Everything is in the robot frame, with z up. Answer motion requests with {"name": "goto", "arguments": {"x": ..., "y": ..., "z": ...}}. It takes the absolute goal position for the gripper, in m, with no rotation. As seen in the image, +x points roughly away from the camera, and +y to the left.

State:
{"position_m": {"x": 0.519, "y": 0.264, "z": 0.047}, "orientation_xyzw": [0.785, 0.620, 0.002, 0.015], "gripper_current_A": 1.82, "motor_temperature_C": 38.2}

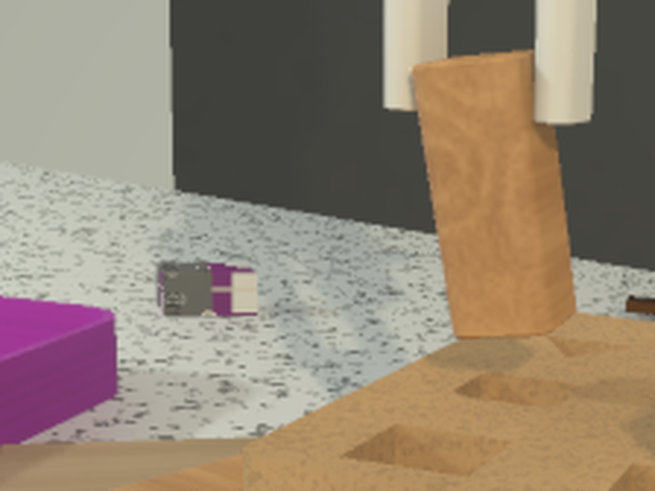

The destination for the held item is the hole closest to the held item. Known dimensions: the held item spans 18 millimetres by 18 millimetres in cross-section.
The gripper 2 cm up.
{"name": "goto", "arguments": {"x": 0.519, "y": 0.264, "z": 0.067}}
